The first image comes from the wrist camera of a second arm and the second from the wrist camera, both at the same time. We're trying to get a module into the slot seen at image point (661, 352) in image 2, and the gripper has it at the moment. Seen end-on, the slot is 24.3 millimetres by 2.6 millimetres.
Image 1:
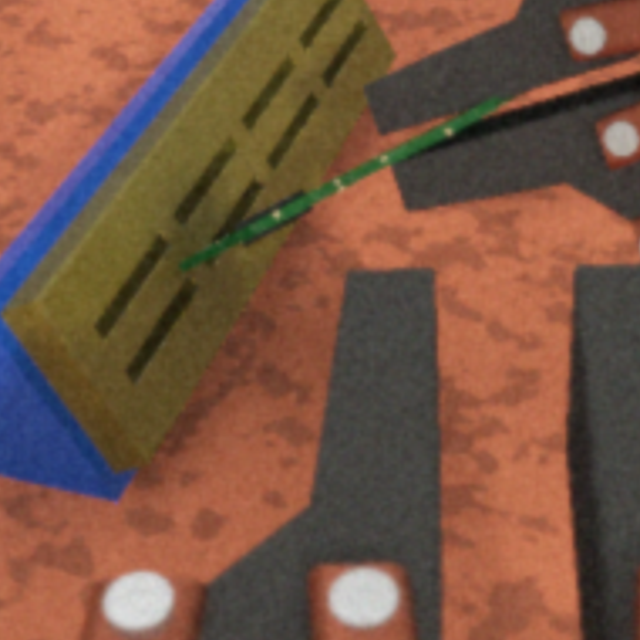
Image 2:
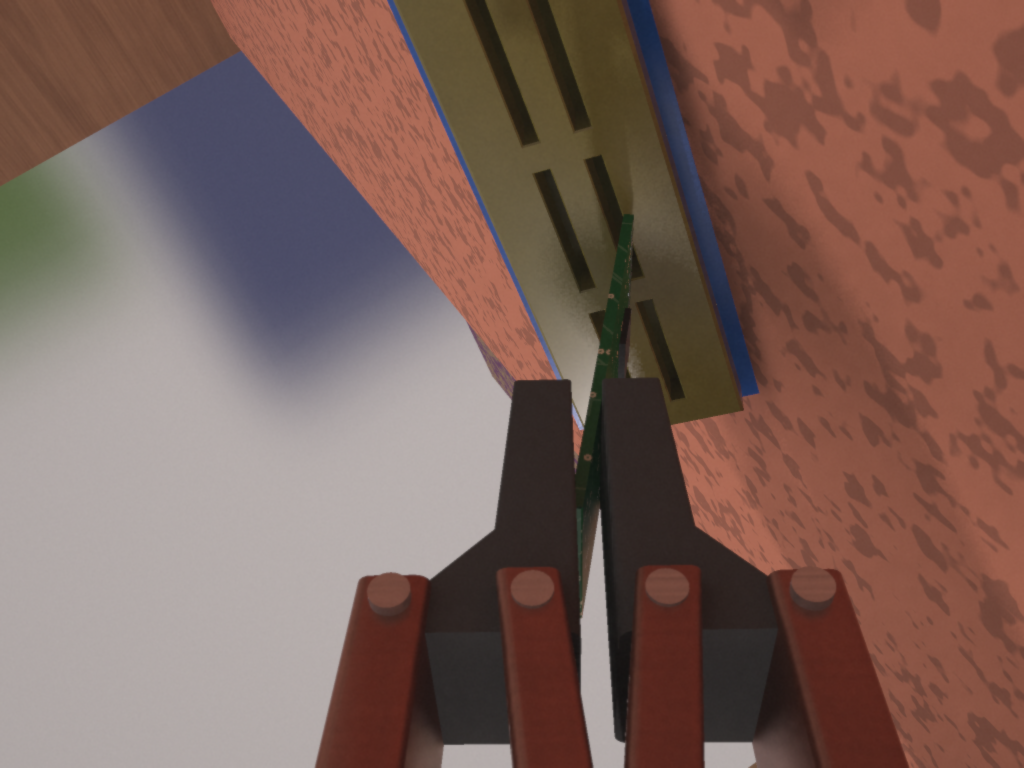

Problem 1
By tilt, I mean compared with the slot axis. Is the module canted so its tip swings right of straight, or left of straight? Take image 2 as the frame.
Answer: Right
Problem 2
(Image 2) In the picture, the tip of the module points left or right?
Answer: right
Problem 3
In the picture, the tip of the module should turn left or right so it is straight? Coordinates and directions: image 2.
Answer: left
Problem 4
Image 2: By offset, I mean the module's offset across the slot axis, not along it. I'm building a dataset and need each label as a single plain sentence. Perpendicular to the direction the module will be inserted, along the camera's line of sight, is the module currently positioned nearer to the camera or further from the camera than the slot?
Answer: It is positioned nearer to the camera.
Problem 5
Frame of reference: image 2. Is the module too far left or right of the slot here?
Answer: left
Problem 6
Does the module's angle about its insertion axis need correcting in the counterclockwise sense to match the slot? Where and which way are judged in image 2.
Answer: Yes.
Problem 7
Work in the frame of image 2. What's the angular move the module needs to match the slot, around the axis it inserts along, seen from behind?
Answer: 17 degrees counterclockwise
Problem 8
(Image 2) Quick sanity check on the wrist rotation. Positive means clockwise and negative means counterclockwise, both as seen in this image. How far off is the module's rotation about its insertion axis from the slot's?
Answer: 17°
